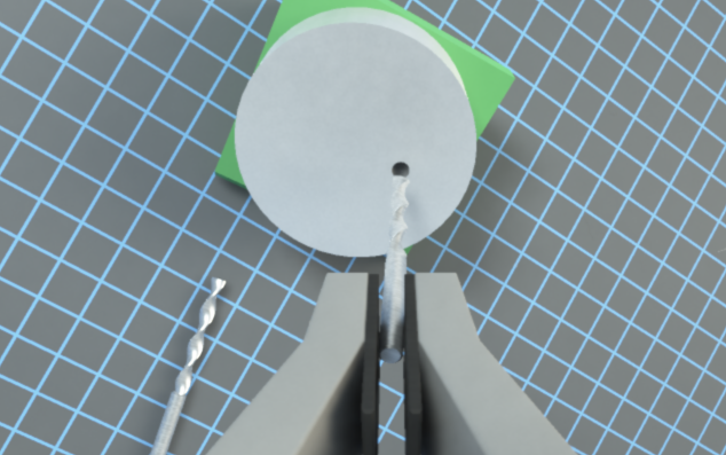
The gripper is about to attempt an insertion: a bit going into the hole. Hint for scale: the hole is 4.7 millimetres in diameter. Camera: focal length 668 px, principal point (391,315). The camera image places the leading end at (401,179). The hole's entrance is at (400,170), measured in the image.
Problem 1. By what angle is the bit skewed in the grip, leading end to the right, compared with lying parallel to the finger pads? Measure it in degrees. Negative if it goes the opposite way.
2
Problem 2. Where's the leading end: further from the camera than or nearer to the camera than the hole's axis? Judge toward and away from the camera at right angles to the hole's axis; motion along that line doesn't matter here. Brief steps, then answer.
Leading end at (401,179), hole at (400,170)
Gap along the axis ≈ 4.4 mm
Pushed straight in, it lands at (401,173)
Its miss has a component of 2.7 px further from the camera
Scale that way ≈ 3.64 px/mm
Offset = 2.7 / 3.64 = 0.7 mm
So: Further
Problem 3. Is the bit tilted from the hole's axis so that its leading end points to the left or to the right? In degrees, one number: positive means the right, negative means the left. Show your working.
Leading end at (401,179)
50 mm back along its center line: (393,299)
If it were straight, that would be at (404,282)
The difference has a component of 11.0 px to the left
At about 5.13 px/mm, that's 11.0 / 5.13 = 2.1 mm
Its back end leans asin(2.1 / 50) = 2° that way, so its leading end points to the right
So: 2
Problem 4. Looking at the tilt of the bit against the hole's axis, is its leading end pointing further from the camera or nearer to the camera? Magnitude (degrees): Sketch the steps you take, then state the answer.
Leading end at (401,179)
50 mm back along its center line: (393,299)
If it were straight, that would be at (404,282)
The difference has a component of 17.3 px further from the camera
At about 4.35 px/mm, that's 17.3 / 4.35 = 4.0 mm
Its back end leans asin(4.0 / 50) = 5° that way, so its leading end points nearer to the camera
So: 5° nearer
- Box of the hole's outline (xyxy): [391, 161, 409, 178]
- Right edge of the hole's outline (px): (409,170)
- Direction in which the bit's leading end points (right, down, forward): [0.04, -0.63, 0.78]
